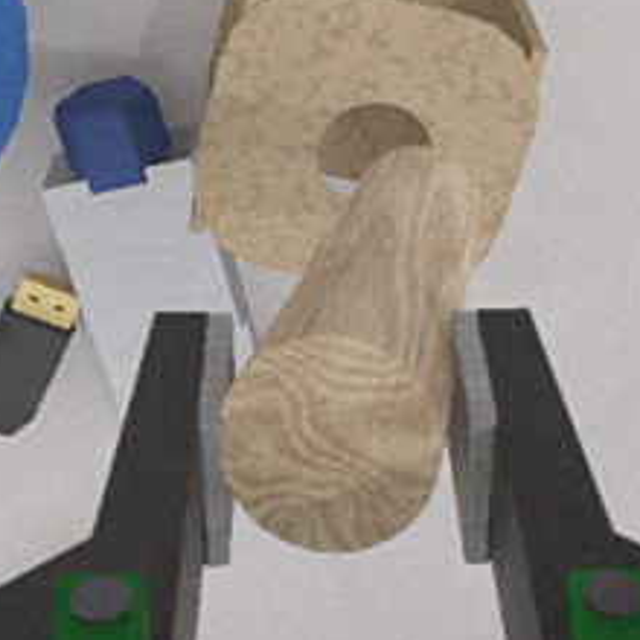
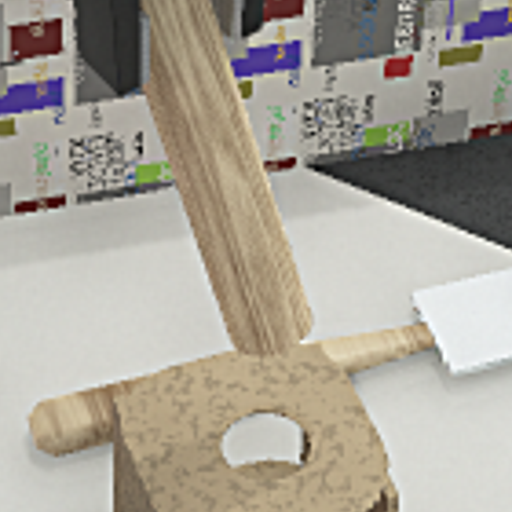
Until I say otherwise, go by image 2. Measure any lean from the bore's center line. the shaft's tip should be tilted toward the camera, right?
no
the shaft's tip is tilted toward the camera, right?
yes
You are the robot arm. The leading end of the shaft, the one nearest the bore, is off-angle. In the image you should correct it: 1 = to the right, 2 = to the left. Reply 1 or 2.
2
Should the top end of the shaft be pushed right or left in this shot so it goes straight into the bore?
Right.
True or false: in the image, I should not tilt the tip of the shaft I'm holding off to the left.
False
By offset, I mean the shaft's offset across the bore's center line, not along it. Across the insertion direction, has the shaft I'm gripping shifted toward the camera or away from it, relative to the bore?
It has shifted away from the camera.
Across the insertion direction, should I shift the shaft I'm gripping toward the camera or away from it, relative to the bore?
I should shift it toward the camera.
